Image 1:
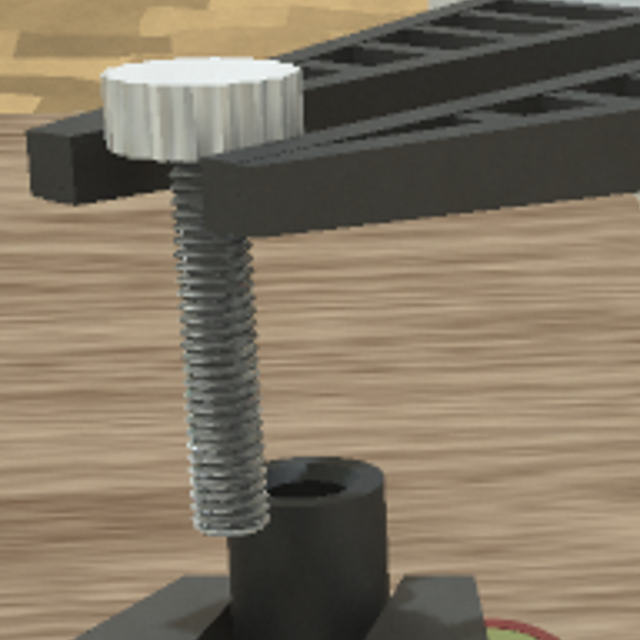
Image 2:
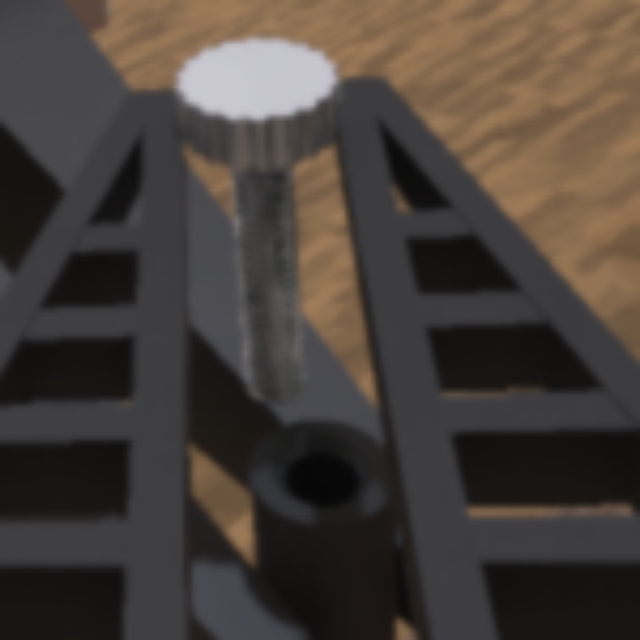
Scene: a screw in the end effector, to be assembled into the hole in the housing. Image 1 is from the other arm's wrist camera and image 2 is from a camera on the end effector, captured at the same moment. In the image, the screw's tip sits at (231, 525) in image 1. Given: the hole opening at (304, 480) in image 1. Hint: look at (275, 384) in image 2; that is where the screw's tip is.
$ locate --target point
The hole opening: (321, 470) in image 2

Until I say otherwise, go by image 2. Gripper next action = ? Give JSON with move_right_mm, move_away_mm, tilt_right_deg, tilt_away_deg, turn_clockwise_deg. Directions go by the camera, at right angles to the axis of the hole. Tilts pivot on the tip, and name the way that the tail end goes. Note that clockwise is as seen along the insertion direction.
{"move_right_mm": 3.4, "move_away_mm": -9.5, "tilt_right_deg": 1, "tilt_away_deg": 0, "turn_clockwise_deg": 0}
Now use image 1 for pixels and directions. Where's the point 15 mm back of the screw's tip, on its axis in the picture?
(217, 303)
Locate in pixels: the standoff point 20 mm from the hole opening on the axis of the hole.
(287, 199)
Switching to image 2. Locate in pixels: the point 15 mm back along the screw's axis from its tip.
(266, 237)
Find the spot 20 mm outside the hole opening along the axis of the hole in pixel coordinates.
(315, 262)
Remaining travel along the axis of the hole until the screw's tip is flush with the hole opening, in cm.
0.02 cm
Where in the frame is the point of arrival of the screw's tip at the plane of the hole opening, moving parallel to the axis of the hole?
(275, 386)
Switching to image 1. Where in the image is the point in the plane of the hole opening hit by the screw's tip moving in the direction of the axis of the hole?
(231, 527)
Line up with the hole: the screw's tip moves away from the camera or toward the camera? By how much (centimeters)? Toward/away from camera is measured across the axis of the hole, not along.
0.87 cm away
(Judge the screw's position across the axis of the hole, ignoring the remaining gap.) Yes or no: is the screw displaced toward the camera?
Yes
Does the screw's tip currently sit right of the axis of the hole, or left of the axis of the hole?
left
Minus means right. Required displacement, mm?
-5.0 mm
